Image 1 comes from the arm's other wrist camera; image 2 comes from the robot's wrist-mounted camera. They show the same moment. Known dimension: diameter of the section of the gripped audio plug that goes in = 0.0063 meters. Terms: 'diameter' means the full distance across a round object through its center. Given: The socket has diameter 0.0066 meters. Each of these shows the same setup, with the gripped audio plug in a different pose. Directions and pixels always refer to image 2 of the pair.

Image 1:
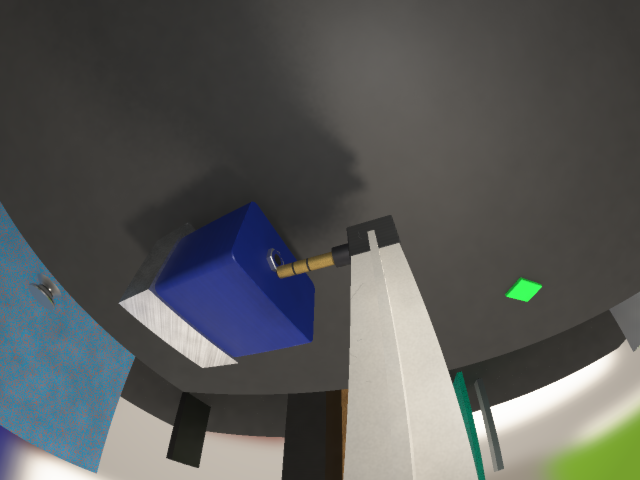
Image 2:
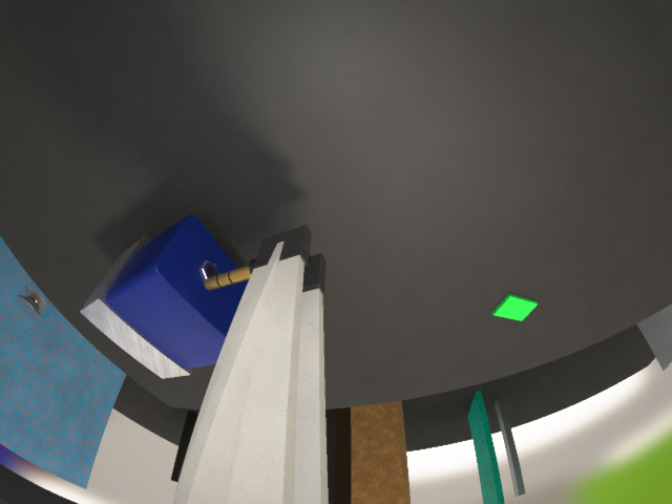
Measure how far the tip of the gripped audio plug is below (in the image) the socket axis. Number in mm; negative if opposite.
5
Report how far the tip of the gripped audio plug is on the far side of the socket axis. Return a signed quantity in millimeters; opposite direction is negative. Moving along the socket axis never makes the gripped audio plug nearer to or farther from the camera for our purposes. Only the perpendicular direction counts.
-10
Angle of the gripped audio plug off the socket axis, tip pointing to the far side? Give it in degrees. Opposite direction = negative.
-2
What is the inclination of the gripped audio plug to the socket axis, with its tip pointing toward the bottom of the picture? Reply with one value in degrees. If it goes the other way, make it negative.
-4

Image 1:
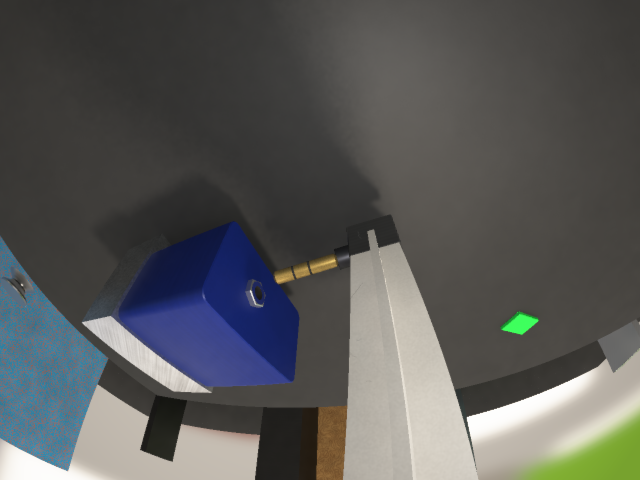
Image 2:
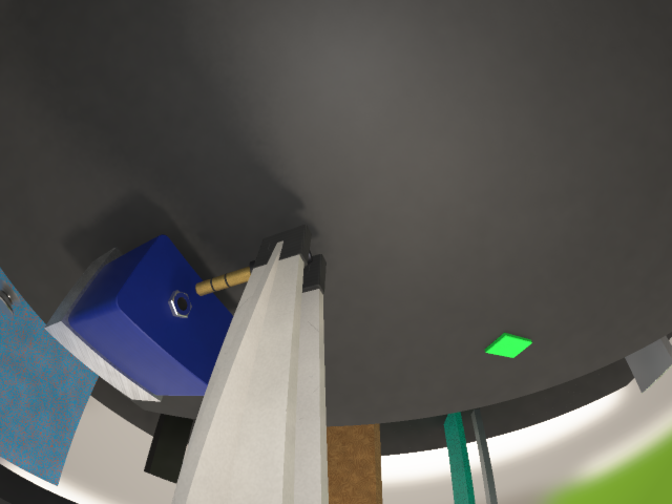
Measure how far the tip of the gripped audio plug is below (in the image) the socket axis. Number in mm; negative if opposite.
-4
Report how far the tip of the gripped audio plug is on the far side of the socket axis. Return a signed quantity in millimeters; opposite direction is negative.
5
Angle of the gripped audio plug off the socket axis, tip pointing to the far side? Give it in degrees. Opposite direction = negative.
-13
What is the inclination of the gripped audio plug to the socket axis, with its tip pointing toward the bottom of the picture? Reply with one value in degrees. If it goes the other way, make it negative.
1

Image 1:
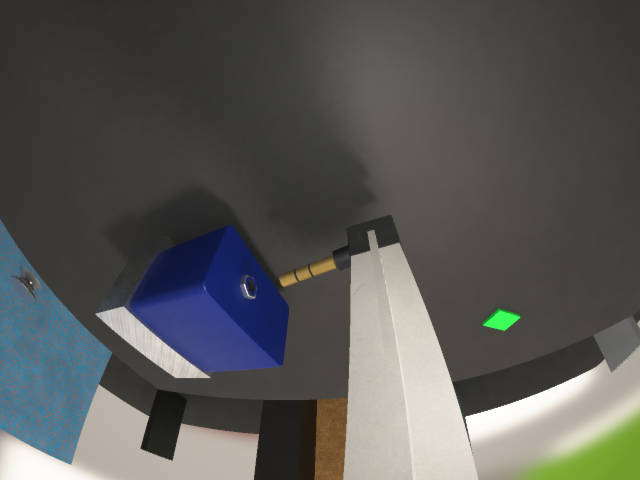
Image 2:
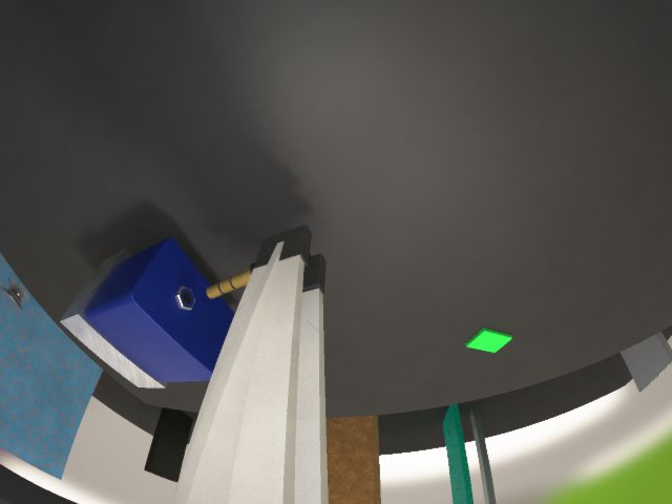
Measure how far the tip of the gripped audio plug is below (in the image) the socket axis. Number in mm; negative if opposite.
1
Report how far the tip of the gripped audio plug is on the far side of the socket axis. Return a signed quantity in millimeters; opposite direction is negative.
-3
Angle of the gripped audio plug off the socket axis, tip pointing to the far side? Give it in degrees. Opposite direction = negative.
-1
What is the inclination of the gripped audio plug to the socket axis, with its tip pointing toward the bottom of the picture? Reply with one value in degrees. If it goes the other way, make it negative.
5

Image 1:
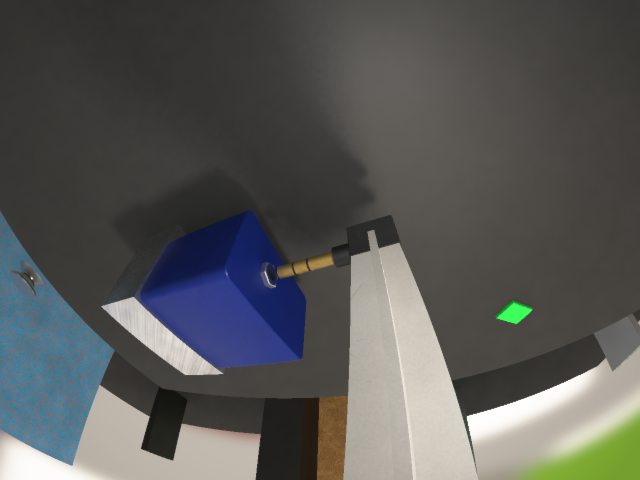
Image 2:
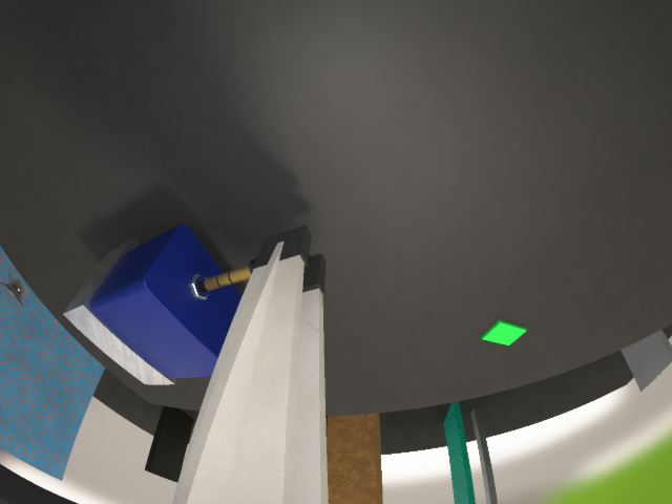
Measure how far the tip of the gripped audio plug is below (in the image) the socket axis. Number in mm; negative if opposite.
0
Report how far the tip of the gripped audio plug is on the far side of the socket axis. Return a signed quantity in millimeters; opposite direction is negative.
0
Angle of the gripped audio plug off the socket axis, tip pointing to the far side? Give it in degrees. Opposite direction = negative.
0
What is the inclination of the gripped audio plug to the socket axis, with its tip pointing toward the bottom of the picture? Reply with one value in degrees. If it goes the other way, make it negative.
0
